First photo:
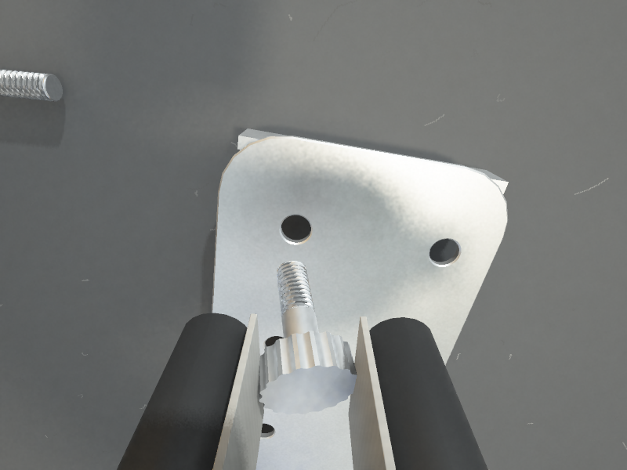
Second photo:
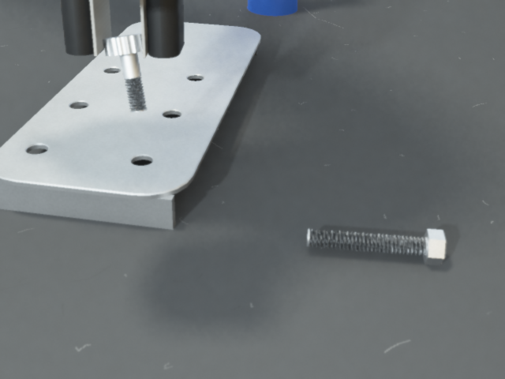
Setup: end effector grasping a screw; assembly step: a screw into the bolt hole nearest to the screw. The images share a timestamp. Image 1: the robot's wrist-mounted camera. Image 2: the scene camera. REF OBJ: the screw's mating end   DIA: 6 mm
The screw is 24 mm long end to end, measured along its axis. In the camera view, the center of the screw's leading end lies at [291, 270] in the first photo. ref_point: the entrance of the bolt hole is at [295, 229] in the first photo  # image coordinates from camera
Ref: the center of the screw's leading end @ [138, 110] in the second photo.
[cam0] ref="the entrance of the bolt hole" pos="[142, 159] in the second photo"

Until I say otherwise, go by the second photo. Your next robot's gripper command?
Swing the screw's rear end 7° right and 17° toward the camera, pivoting on its leading end. Move the screw 0.1 cm toward the camera. Then slide it straight in.
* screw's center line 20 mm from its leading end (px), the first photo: [305, 365]
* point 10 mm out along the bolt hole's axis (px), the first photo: [293, 248]
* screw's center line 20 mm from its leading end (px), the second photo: [127, 49]
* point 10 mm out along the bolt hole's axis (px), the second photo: [140, 133]
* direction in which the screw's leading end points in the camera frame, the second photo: [0.14, 0.95, 0.27]
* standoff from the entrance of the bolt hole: 1.8 cm
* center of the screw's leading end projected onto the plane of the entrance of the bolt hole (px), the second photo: [142, 158]
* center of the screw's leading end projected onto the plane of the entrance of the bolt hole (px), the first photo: [296, 232]
